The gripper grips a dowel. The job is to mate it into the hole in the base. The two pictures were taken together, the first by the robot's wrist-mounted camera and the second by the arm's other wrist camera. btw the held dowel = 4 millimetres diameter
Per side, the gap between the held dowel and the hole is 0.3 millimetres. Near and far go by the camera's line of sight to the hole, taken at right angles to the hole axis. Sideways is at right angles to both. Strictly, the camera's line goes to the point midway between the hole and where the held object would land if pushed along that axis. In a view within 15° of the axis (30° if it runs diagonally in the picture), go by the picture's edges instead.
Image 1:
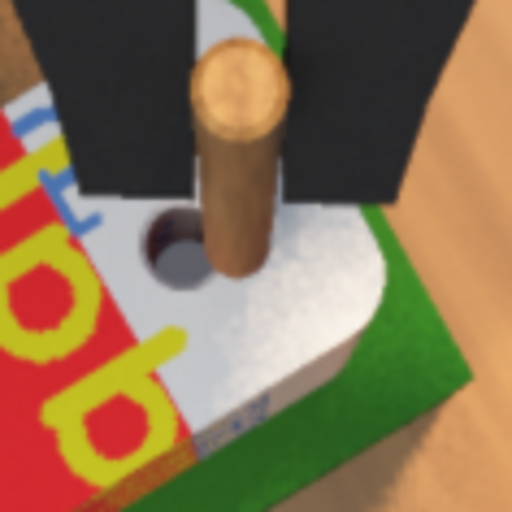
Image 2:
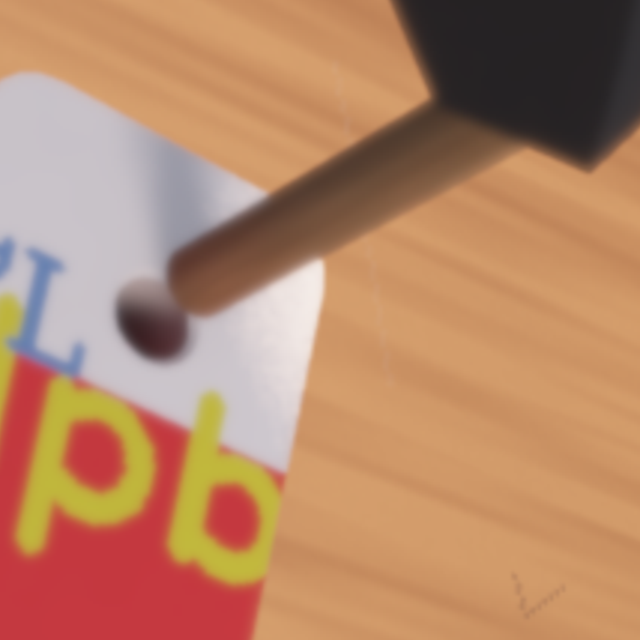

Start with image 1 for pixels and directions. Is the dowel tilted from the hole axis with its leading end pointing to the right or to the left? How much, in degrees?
0°
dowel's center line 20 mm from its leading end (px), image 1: (238, 195)

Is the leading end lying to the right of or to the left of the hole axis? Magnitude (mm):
3.3 mm right
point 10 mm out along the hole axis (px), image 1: (180, 221)
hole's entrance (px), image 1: (183, 244)
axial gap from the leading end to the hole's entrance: 0.1 mm
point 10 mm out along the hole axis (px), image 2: (248, 264)
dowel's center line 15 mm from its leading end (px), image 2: (338, 201)
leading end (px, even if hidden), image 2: (193, 284)
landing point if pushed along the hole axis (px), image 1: (237, 245)
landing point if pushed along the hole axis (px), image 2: (192, 284)
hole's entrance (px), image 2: (155, 316)
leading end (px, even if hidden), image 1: (237, 245)

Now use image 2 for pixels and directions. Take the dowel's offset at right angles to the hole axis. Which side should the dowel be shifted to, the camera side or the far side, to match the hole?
The camera side, 3.2 mm.

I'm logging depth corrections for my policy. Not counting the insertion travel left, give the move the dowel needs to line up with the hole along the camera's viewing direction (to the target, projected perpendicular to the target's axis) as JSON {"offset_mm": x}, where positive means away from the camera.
{"offset_mm": -3.2}
